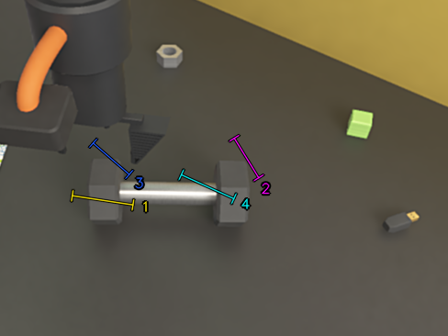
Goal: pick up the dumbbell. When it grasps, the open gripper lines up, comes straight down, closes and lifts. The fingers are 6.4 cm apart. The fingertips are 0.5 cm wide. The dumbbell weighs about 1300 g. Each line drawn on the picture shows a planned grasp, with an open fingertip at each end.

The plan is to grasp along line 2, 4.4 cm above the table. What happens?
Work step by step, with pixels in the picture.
Open fingertips: [234, 138] and [258, 177]
Way in: clear.
Between the pads: nothing. They close 0.7 cm to the side of it.
Answer: The fingers miss it, and close on air.
